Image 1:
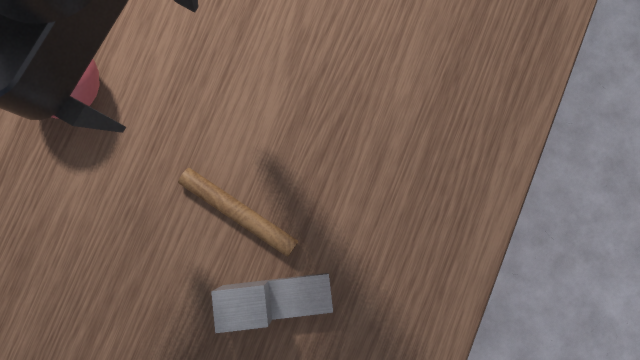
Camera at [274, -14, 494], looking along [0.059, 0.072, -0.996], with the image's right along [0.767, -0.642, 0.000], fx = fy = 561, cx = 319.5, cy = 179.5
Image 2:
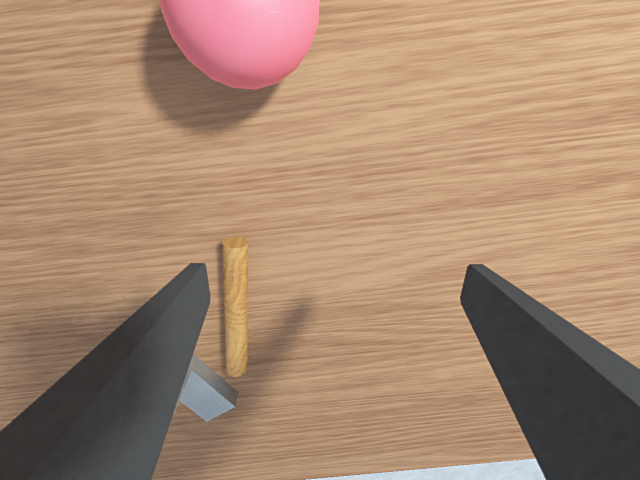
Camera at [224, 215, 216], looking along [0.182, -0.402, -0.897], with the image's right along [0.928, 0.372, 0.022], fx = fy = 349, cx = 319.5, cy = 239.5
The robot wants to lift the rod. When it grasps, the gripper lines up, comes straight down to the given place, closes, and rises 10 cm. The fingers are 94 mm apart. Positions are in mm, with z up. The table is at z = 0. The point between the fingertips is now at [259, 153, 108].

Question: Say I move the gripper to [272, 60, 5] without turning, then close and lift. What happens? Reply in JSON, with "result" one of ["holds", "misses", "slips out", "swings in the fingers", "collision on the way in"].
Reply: {"result": "collision on the way in"}
